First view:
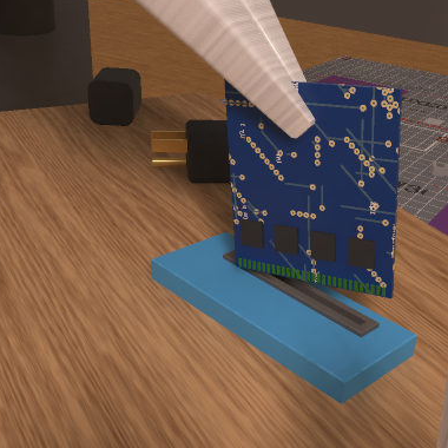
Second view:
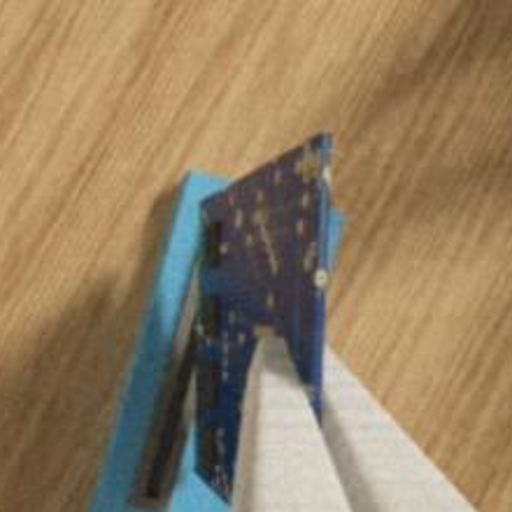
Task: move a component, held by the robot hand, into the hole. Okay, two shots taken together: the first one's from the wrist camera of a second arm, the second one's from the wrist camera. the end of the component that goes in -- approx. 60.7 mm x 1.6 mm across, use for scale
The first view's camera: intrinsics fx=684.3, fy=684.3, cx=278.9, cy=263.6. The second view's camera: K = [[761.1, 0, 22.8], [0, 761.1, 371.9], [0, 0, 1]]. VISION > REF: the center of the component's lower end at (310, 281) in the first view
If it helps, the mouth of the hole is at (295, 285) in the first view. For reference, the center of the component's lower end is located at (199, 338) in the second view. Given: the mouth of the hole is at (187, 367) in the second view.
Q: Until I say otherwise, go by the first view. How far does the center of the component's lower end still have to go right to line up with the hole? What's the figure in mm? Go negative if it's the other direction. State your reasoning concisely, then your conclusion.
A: Leading end at (310, 281), hole at (295, 285)
Gap along the axis ≈ 4.9 mm
Pushed straight in, it lands at (309, 293)
Its miss has a component of 13.9 px right
Scale that way ≈ 2.78 px/mm
Offset = 13.9 / 2.78 = 5.0 mm
Answer: -5.0
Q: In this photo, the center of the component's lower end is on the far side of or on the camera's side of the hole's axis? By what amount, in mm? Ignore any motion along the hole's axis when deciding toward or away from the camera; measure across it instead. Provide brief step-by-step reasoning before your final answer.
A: The first view: leading end at (310, 281), hole at (295, 285)
The second view: leading end at (199, 338), hole at (187, 367)
Let g be the gap along the axis, d the offset away from the first view's camera, and s the offset to the right in the first view
s ≈ 5.0 mm
In the first view it looks 2.1 mm out along the axis: 0.86 g + 0.51 d - 0.01 s = 2.1
In the second view it looks 3.8 mm out along the axis: 0.23 g - 0.94 d - 0.24 s = 3.8
Solving: g = 4.9 mm, d = -4.1 mm
Answer: Camera's side, 4.1 mm
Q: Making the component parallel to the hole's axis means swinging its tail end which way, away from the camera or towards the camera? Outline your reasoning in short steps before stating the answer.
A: If it were straight, the component would be seen about 60° from end-on
It's seen about 64° from end-on
Its tail end leans 64 - 60 = 4° away from the camera, so its leading end points towards the camera
Answer: Towards
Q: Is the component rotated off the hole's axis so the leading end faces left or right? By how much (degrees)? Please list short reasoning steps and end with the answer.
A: Leading end at (310, 281)
50 mm back along its center line: (308, 142)
If it were straight, that would be at (324, 146)
The difference has a component of 16.4 px left
At about 3.12 px/mm, that's 16.4 / 3.12 = 5.3 mm
Its tail end leans asin(5.3 / 50) = 6° that way, so its leading end points right
Answer: Right, 6 deg
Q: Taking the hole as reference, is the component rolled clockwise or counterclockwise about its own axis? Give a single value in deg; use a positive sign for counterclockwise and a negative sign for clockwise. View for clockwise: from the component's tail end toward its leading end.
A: 16
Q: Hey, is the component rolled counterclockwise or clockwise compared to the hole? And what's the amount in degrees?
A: Counterclockwise, 16 deg
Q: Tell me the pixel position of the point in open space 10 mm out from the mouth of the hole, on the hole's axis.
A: (298, 261)
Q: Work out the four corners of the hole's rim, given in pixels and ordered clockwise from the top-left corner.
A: (234, 254), (240, 251), (366, 321), (360, 325)
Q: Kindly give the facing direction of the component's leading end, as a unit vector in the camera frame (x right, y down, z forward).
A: [0.03, 0.91, 0.42]
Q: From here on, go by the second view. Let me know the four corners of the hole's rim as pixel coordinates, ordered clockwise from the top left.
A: (216, 236), (230, 240), (157, 500), (143, 496)
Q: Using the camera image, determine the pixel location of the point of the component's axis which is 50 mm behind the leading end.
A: (272, 354)
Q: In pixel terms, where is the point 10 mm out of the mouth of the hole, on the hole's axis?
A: (198, 365)
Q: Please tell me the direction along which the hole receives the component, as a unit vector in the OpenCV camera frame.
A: [-0.02, 0.03, 1.00]
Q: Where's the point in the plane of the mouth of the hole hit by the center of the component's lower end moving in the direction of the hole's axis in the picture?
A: (194, 340)
